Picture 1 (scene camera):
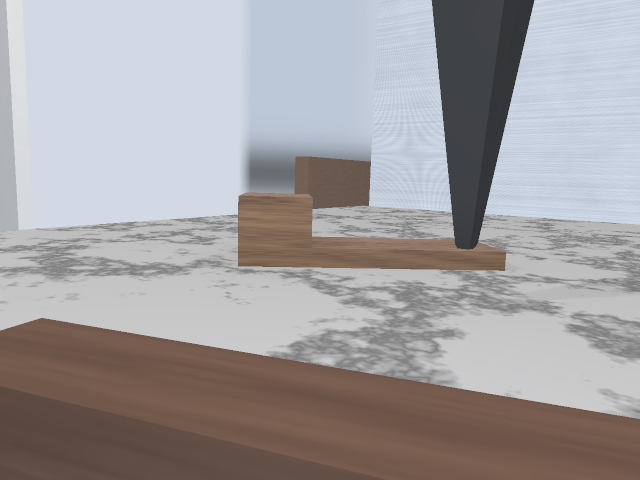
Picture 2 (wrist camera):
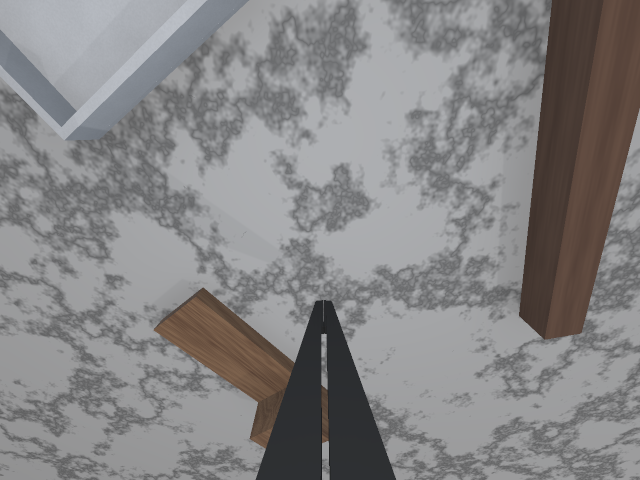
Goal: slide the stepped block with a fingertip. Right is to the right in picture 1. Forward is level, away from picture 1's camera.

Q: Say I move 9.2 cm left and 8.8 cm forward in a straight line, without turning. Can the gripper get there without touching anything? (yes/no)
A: no
